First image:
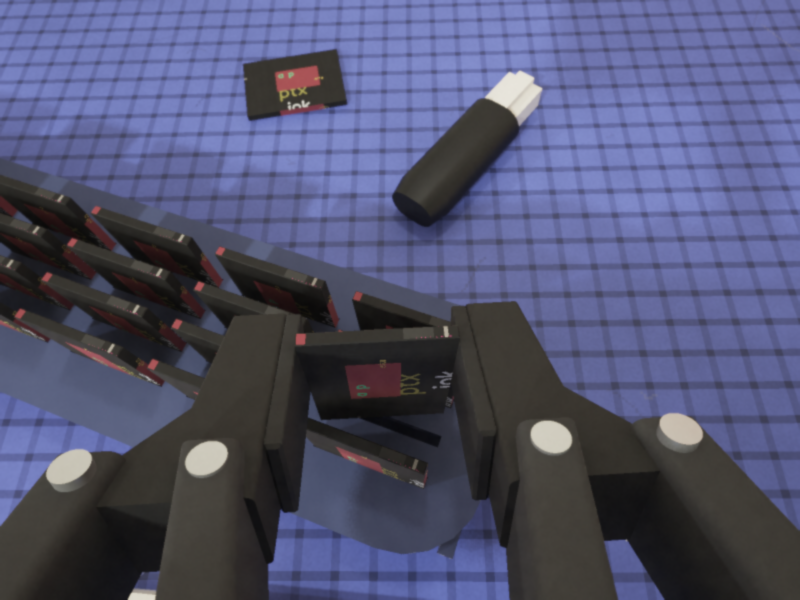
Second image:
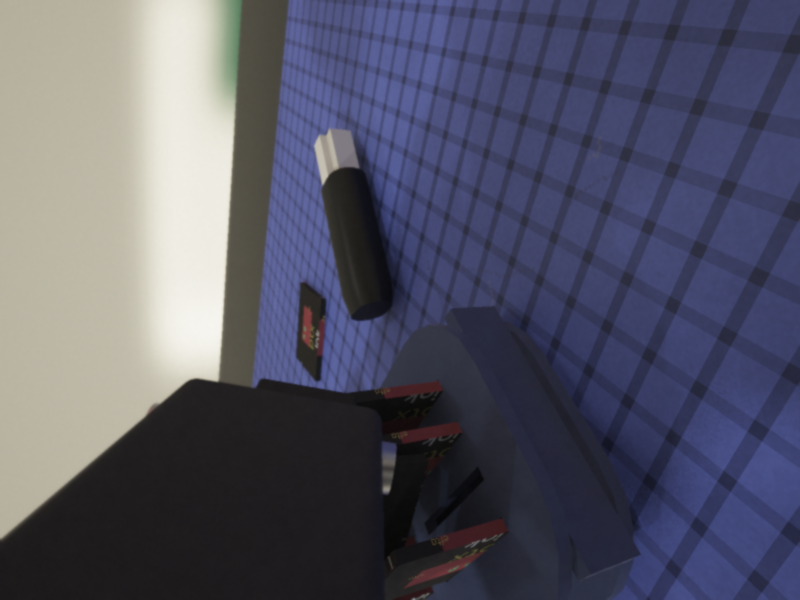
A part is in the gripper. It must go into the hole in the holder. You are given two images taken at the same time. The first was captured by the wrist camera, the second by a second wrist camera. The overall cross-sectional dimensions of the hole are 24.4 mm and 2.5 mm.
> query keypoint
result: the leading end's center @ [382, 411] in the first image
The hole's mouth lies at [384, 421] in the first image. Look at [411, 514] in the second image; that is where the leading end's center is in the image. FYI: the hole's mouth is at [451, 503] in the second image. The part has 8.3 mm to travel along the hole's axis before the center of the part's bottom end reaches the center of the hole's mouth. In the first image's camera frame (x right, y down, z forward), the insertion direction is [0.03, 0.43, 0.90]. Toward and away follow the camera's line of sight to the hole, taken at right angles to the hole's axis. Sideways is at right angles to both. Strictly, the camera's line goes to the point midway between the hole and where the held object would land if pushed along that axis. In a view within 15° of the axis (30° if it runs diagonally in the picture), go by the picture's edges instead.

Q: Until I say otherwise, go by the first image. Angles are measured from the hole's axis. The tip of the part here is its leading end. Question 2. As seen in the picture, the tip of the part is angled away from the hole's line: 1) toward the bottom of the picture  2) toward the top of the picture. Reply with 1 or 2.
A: 1

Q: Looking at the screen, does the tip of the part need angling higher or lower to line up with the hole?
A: Higher

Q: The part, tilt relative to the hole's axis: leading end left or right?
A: left

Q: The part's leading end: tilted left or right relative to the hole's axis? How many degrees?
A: 2° left

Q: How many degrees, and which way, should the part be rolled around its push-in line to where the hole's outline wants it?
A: 24° clockwise.

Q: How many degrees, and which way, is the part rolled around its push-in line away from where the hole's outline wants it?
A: 24° counterclockwise.

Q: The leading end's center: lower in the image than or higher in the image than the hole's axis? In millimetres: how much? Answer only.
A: 0.0 mm
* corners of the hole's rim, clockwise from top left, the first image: [334, 396], [441, 436], [437, 447], [329, 407]
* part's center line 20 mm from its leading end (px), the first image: [379, 369]
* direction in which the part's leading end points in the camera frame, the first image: [-0.01, 0.53, 0.85]
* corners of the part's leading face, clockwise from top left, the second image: [424, 453], [429, 461], [399, 570], [395, 560]
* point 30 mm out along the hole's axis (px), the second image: [288, 546]
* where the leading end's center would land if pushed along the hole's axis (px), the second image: [451, 503]
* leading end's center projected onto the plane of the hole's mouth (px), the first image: [384, 421]

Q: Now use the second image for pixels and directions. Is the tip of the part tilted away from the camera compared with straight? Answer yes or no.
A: no

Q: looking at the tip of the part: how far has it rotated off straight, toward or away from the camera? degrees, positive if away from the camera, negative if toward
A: -2°
